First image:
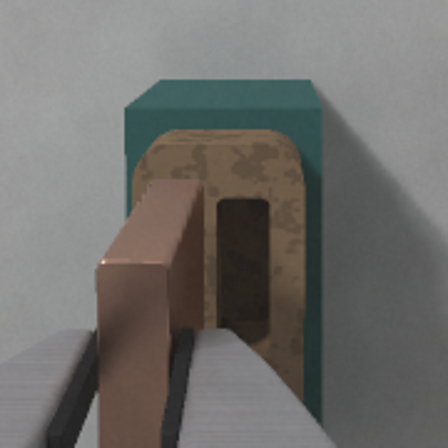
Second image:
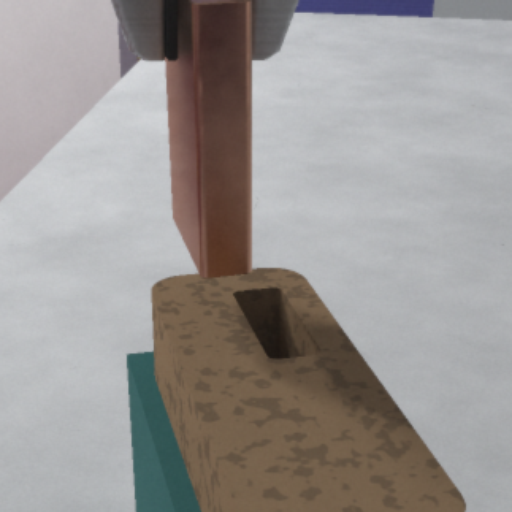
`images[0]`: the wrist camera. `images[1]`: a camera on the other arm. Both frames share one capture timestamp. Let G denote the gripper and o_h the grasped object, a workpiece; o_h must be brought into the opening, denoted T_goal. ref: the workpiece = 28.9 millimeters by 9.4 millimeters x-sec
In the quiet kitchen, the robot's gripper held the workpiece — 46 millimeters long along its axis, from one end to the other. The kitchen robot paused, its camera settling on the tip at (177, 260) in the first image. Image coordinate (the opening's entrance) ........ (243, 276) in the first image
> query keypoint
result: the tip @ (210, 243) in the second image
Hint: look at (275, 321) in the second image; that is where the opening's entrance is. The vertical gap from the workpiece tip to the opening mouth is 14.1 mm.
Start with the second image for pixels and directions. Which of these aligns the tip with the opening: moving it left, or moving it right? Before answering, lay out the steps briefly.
Tip at (210, 243), opening at (275, 321)
Gap along the axis ≈ 14.1 mm
Pushed straight in, it lands at (210, 311)
Its miss has a component of 64.3 px left
Scale that way ≈ 5.14 px/mm
Offset = 64.3 / 5.14 = 12.5 mm
Final answer: Right

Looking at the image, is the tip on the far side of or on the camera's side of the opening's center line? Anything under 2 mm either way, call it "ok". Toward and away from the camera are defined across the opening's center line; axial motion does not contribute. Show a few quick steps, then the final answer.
The second image: tip at (210, 243), opening at (275, 321)
The first image: tip at (177, 260), opening at (243, 276)
Let g be the gap along the axis, d the offset away from the second image's camera, and s the offset to the right in the second image
s ≈ -12.5 mm
In the second image it looks 14.2 mm out along the axis: 0.9 g + 0.44 d + 0.02 s = 14.2
In the first image it looks -1.4 mm out along the axis: 0.29 g - 0.95 d + 0.13 s = -1.4
Solving: g = 14.1 mm, d = 4.1 mm
Final answer: Far side

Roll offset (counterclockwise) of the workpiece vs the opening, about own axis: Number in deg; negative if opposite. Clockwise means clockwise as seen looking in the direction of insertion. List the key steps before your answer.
Across its tip, its midline runs from (185, 246) to (234, 241)
Matched to the opening, that would run from (185, 246) to (234, 241)
So it's rolled about 0°
Final answer: 0

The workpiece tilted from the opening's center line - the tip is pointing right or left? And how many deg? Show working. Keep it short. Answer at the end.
Tip at (210, 243)
30 mm back along its center line: (206, 81)
If it were straight, that would be at (208, 79)
The difference has a component of 2.5 px left
At about 5.82 px/mm, that's 2.5 / 5.82 = 0.4 mm
Its rear end leans asin(0.4 / 30) = 1° that way, so its tip points right
Final answer: 1° right

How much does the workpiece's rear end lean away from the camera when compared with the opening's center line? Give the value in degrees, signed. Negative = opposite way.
-2
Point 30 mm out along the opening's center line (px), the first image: (237, 332)
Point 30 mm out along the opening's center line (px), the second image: (279, 168)
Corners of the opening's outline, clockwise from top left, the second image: (231, 291), (279, 287), (323, 354), (269, 360)
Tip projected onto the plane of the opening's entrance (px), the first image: (184, 239)
